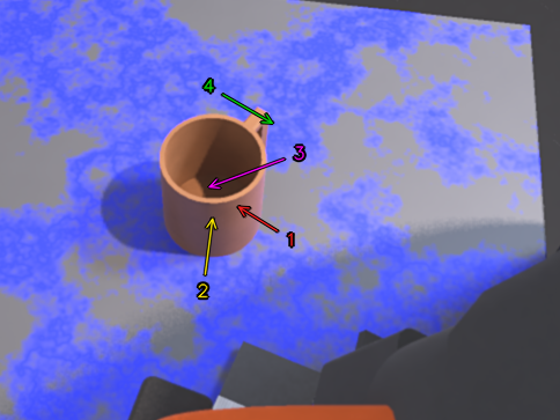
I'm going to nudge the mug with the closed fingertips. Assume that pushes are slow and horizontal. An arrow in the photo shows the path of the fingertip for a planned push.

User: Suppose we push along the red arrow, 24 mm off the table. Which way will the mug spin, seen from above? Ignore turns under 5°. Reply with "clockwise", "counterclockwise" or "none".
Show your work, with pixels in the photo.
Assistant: The push goes from (277, 231) to (239, 207).
In the photo, it goes mostly left.
The center of mass is at (217, 186). Projected to the push's height, it's at (217, 193).
The push's line passes through the center of mass.
Pushing left, through the center of mass, slides it with almost no turn.
Answer: none
